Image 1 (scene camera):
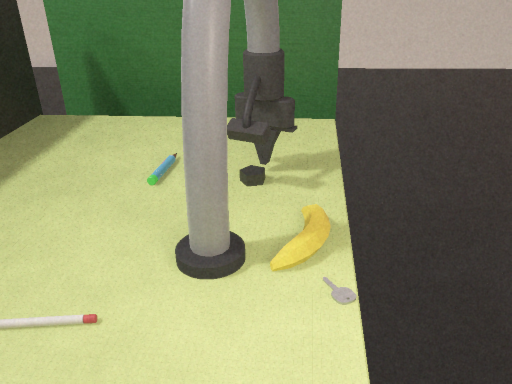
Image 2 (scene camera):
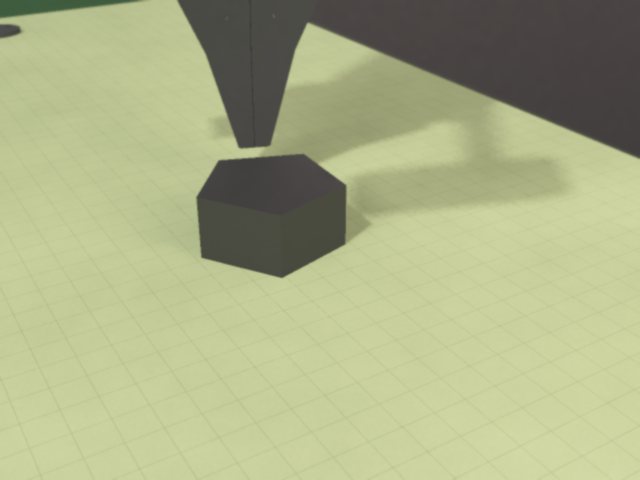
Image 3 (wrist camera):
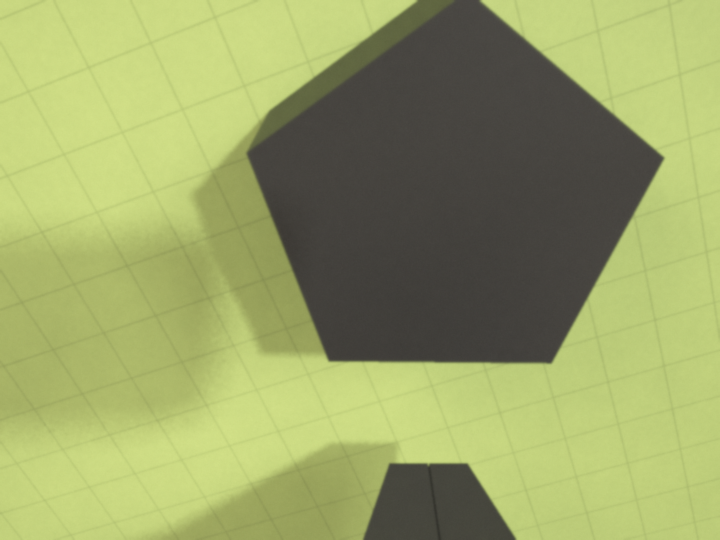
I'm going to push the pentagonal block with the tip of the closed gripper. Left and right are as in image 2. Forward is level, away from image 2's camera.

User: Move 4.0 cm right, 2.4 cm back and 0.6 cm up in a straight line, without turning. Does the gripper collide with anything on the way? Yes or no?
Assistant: No
